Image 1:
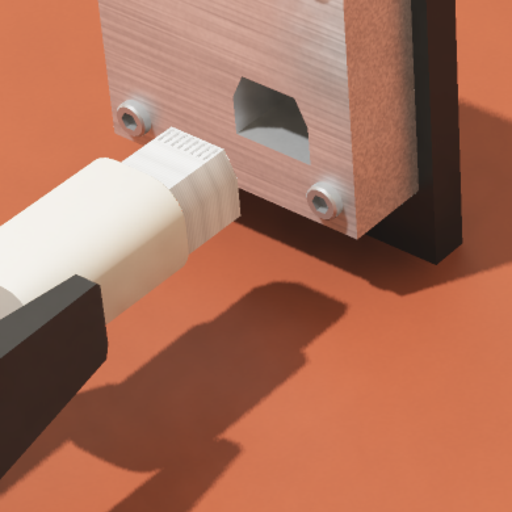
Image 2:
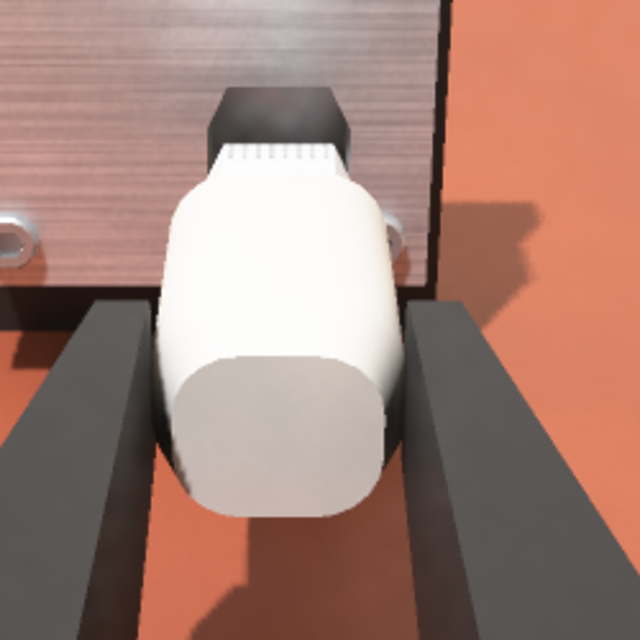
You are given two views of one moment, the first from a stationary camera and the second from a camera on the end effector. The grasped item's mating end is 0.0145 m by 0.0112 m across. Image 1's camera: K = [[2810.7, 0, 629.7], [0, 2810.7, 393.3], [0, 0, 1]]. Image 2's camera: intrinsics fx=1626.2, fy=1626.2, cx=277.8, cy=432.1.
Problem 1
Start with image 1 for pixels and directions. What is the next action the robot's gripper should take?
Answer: It's lined up and straight, so slide it straight in.

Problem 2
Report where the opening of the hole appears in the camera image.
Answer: [270, 118]

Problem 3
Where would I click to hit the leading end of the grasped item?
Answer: [201, 168]

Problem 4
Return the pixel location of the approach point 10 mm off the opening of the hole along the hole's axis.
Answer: [228, 149]

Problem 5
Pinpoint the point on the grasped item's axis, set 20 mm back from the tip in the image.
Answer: [111, 233]

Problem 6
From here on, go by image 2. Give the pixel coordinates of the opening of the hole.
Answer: [278, 140]

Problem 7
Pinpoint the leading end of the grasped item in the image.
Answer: [278, 200]

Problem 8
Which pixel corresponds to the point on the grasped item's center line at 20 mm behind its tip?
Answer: [278, 292]

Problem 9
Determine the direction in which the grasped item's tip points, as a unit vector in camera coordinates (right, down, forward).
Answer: [0.00, -0.51, 0.86]

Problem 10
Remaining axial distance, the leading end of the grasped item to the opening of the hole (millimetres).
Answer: 16 mm

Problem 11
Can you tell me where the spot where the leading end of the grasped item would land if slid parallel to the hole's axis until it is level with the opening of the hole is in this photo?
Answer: [278, 139]

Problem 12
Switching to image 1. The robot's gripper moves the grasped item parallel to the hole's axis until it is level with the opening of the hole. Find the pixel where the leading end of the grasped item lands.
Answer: [270, 117]

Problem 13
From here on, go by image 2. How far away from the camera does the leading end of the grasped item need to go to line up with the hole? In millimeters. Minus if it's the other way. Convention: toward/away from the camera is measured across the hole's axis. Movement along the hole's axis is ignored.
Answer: 0
